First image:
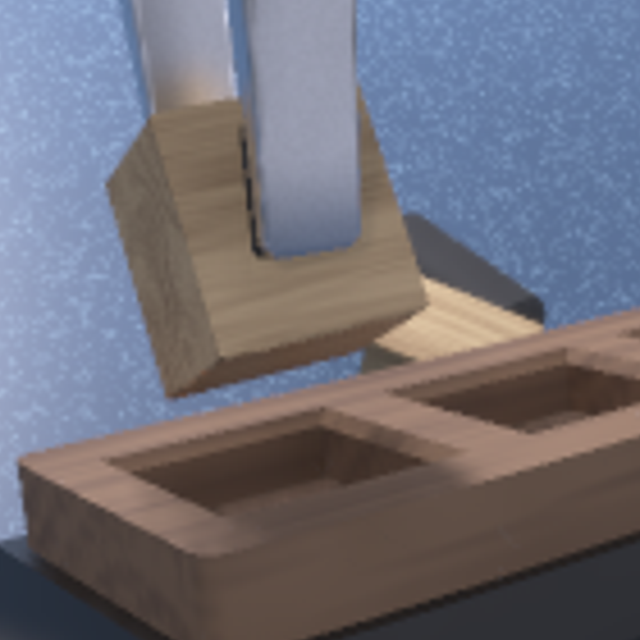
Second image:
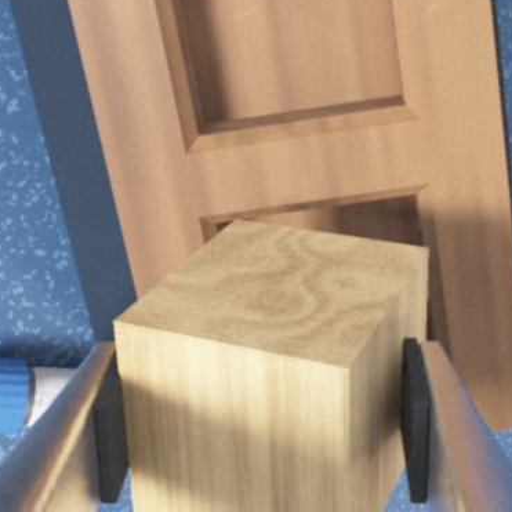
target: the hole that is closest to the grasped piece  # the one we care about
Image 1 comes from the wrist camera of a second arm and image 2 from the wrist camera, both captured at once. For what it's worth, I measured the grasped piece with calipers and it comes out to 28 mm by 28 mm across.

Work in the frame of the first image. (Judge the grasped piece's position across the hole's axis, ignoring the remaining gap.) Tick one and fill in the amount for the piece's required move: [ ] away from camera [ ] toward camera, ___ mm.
Toward camera, 1 mm

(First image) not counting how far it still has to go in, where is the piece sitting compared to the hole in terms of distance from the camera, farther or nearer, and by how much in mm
farther, 1 mm

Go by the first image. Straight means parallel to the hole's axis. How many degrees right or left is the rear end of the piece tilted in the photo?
11° left.

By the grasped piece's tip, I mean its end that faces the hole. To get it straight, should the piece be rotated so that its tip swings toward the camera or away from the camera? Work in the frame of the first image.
Away from the camera

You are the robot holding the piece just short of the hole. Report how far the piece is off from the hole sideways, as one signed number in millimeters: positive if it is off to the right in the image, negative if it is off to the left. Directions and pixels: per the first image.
+3 mm

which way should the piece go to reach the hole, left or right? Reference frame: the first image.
left
